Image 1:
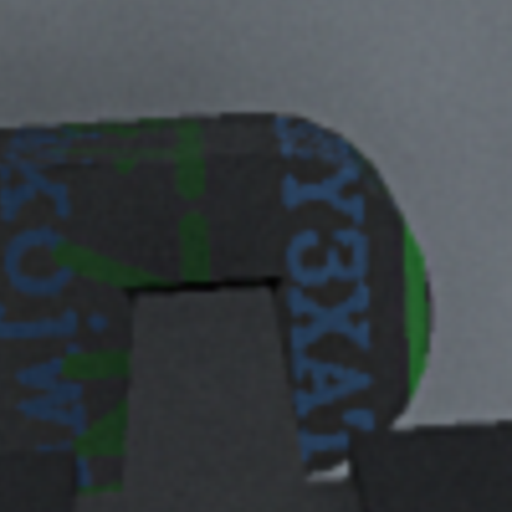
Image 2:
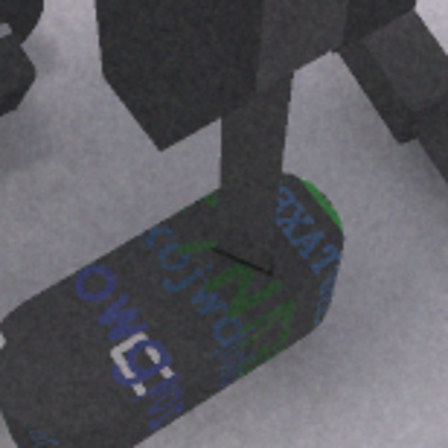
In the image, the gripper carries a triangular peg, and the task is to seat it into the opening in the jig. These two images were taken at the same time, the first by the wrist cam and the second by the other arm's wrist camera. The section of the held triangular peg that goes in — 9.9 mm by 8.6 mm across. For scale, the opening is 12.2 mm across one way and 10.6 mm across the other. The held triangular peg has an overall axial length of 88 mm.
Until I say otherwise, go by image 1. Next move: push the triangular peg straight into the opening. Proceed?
Yes. It's lined up and straight, so slide it straight in.
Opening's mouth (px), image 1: (204,327)
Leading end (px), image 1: (204,328)
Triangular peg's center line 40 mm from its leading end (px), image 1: (214,484)
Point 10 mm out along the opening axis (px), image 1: (206,359)
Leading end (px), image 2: (250,247)
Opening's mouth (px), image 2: (249,247)
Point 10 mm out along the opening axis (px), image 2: (252,220)
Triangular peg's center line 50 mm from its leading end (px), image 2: (264,85)
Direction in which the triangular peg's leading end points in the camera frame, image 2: [-0.02, 0.48, 0.88]
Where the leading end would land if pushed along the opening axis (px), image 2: (249,247)
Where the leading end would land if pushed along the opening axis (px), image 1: (204,327)
